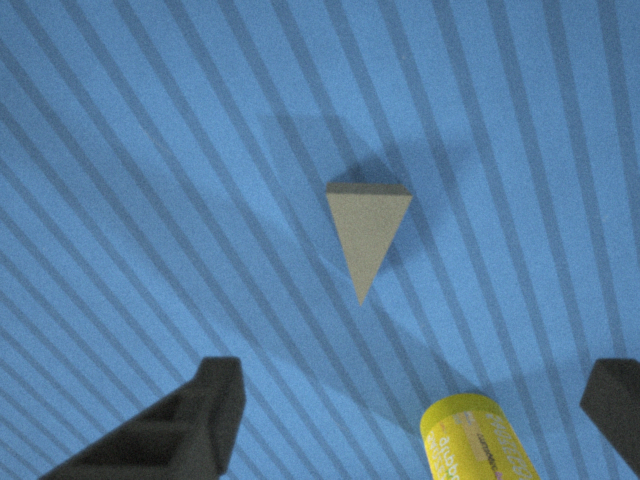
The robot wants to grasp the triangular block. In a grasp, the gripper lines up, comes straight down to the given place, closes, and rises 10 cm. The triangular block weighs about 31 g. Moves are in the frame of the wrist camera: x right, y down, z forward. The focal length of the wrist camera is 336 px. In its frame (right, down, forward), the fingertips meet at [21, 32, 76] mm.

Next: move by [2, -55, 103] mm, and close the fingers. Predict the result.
It's held firmly, and lifts cleanly.

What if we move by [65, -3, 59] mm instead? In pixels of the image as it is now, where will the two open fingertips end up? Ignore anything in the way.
[436, 312] and [631, 312]

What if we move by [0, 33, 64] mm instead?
[278, 393] and [463, 395]
